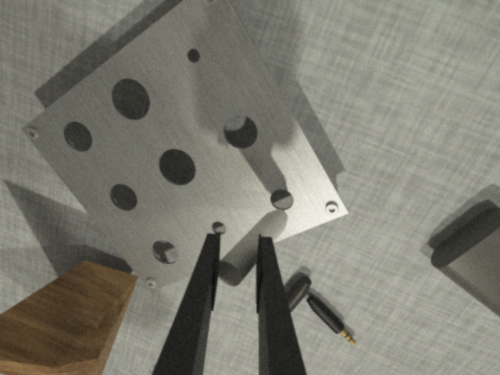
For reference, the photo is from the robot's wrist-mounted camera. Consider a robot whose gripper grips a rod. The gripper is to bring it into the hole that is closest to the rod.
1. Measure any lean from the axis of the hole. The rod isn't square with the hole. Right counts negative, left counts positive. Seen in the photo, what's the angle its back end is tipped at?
16°

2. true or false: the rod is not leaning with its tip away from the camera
true

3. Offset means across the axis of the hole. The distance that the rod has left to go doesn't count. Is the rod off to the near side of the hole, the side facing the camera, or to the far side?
far

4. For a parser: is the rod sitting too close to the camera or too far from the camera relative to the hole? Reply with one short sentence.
It is too far from the camera.

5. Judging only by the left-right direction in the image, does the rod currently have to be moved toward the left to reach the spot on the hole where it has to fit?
Yes

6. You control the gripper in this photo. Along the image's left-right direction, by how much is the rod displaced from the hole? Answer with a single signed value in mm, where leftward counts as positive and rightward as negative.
-1.6 mm
